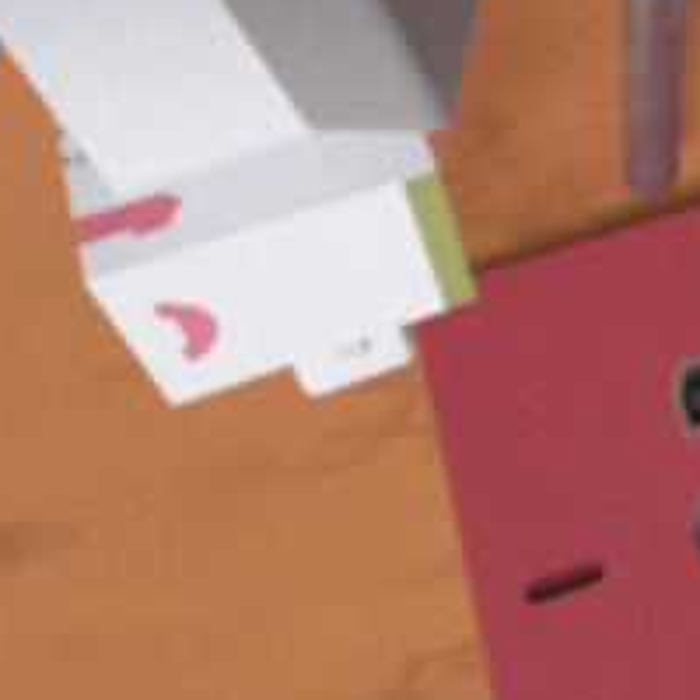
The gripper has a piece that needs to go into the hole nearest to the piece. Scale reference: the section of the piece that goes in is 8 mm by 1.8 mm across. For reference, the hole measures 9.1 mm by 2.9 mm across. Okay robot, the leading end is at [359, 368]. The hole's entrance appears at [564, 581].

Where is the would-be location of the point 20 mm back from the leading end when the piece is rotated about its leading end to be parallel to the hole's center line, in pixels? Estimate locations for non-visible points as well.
[263, 237]
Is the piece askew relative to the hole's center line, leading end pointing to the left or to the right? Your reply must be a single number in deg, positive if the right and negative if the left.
-3.7
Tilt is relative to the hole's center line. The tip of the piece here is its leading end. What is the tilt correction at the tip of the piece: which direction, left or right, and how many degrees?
Right, 3.7°
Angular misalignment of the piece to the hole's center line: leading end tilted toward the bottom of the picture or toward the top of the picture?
down
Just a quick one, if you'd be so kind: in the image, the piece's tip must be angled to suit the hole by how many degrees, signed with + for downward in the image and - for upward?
-4.0°
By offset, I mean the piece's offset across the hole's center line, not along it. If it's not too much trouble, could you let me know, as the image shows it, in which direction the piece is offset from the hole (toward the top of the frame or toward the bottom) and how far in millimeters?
Toward the bottom of the frame, 2 mm
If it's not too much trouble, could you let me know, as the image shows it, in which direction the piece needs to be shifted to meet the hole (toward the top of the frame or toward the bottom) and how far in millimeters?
Toward the top of the frame, 2 mm
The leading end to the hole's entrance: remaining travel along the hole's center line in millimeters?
62 mm
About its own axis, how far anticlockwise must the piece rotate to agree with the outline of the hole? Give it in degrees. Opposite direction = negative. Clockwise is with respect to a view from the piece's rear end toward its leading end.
-5.5
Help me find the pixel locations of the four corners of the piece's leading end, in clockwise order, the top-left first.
[302, 378], [409, 339], [415, 358], [308, 397]
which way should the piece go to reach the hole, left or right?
right
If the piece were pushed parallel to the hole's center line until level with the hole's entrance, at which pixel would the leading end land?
[532, 602]
